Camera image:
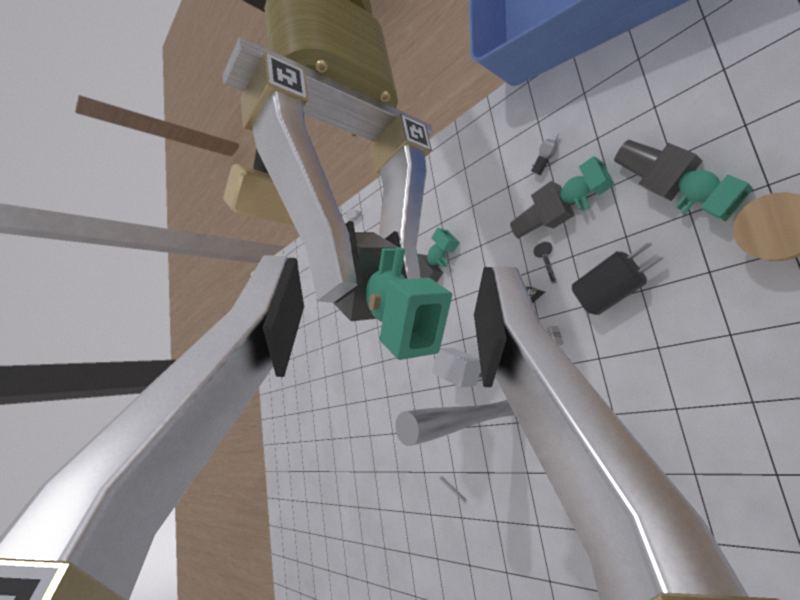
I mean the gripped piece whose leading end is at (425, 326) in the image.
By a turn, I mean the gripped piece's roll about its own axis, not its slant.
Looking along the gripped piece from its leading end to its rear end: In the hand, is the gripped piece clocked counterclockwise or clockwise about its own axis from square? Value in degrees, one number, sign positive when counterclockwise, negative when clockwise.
11
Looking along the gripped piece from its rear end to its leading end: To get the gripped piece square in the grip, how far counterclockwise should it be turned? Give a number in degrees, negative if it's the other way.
11
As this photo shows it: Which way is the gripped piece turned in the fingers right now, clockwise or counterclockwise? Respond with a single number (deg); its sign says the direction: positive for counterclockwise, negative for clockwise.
11
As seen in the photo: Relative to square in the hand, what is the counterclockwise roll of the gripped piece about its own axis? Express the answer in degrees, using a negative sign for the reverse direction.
11
